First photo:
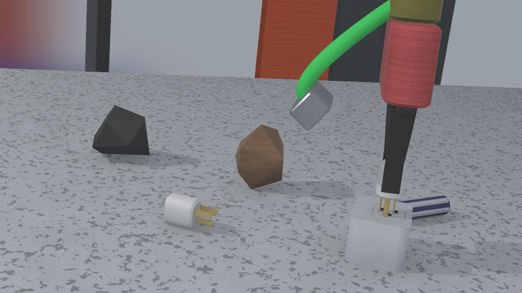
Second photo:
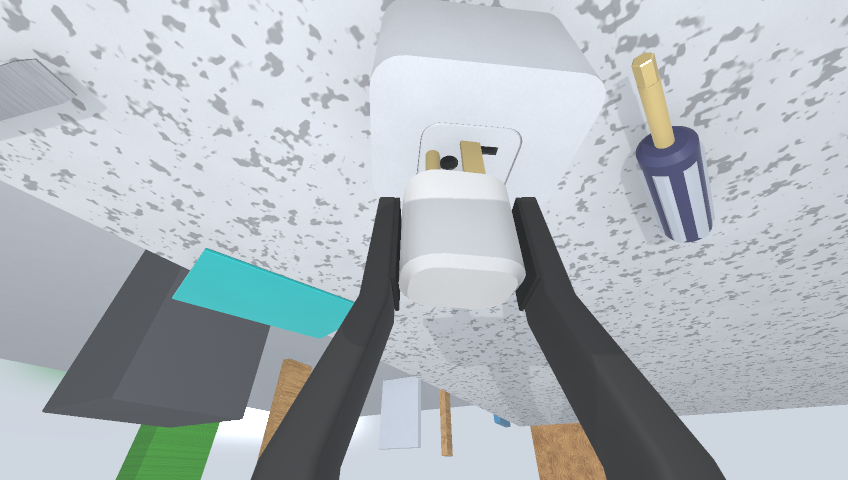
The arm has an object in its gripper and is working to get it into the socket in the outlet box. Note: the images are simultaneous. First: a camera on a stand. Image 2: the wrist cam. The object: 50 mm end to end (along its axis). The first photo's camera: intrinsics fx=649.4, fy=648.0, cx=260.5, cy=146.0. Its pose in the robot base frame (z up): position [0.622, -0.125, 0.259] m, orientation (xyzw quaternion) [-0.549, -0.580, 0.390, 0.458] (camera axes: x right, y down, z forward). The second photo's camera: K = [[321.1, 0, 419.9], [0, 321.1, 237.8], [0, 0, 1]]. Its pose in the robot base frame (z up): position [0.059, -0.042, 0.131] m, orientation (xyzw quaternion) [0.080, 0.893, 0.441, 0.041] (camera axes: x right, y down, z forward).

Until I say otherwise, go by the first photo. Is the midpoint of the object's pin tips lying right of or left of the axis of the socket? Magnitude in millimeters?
2.8 mm left
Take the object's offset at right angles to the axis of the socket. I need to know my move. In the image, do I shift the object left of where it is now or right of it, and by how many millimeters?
Right of it, 2.8 mm
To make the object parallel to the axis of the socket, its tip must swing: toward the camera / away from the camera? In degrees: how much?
0 degrees
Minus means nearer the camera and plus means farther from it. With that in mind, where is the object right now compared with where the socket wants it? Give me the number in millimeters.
-6.0 mm
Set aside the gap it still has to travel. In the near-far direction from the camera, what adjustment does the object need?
Move it farther from the camera.
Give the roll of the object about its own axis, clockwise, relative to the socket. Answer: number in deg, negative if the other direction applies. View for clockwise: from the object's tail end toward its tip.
2
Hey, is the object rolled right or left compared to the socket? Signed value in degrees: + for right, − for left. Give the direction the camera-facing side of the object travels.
-2
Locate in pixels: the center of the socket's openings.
[389, 212]
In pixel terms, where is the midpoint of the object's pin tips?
[385, 213]
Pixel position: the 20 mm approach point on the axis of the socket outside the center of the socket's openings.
[392, 192]
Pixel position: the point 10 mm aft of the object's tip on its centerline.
[387, 203]
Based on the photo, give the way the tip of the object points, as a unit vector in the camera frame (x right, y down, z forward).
[-0.10, 0.96, 0.28]
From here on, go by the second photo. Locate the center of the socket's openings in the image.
[465, 164]
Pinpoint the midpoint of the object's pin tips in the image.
[449, 156]
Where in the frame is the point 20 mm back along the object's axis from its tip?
[453, 200]
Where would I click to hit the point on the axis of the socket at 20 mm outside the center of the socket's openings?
[471, 207]
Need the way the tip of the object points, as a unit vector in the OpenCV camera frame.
[0.00, -0.79, 0.61]
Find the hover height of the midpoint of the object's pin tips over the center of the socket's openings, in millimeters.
0.1
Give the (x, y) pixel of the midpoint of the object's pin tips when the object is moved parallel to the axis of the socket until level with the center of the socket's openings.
[449, 156]
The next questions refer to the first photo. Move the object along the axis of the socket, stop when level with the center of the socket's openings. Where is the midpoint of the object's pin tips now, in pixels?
[385, 213]
